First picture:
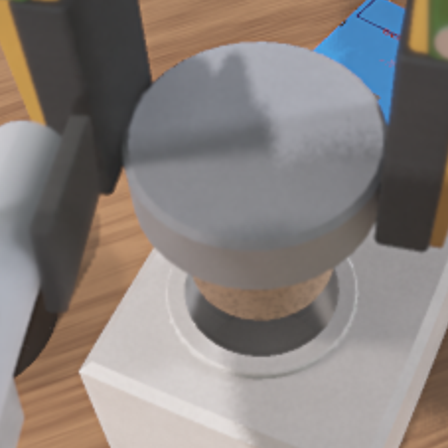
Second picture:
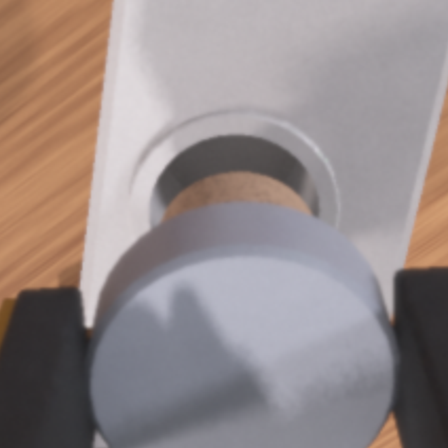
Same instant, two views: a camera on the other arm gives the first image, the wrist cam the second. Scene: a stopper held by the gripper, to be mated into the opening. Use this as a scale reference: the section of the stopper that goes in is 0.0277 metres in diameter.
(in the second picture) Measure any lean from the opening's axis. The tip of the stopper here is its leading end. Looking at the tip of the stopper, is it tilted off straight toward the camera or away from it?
Toward
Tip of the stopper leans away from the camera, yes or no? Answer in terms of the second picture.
No
